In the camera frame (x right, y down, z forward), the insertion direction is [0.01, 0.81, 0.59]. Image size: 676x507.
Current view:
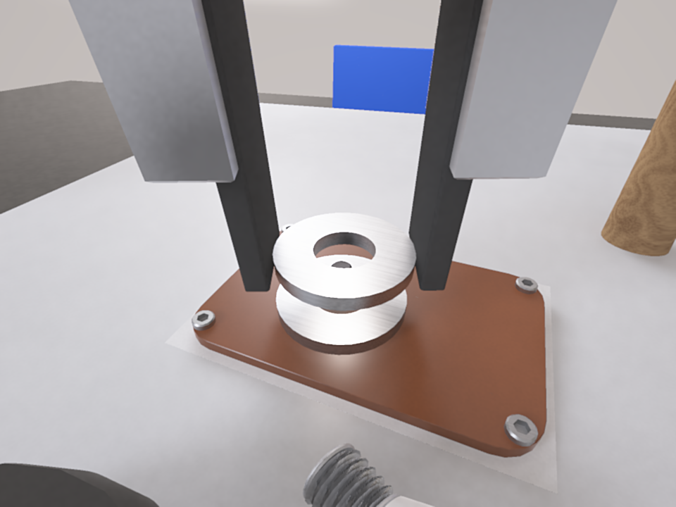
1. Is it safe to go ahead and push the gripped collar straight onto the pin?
Yes. It's lined up and straight, so guide it straight on.
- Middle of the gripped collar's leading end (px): (344,262)
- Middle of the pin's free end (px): (341,265)
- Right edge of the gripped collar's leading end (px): (413,262)
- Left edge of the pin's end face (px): (332,265)
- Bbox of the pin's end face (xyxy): [332, 260, 349, 271]
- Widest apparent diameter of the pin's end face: 17 px
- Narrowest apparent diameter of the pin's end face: 11 px
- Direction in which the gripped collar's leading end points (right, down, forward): [0.00, 0.80, 0.60]
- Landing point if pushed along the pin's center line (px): (344,266)
